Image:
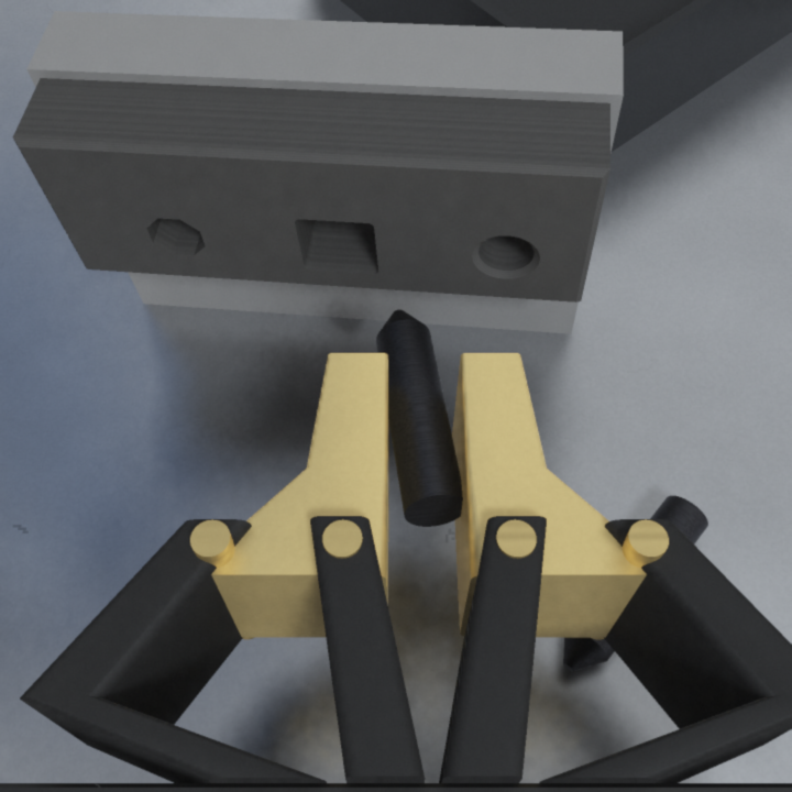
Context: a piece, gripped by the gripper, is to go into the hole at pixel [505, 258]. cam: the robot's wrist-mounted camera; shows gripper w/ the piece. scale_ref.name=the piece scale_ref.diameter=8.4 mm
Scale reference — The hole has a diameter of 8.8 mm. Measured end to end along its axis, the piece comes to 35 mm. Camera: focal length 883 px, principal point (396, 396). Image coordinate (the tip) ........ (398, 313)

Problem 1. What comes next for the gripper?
Swing the piece's tail end 15° to the left and 7° further from the camera, pivoting on its tip. Shift the piece 16 mm to the right and 2 mm nearer to the camera. Then push it straight in.
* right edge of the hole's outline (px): (533, 260)
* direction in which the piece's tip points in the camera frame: [-0.14, -0.80, 0.59]
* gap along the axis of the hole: 11 mm
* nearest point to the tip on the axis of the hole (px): (501, 316)
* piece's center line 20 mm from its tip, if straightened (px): (382, 427)
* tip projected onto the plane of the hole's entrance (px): (406, 256)
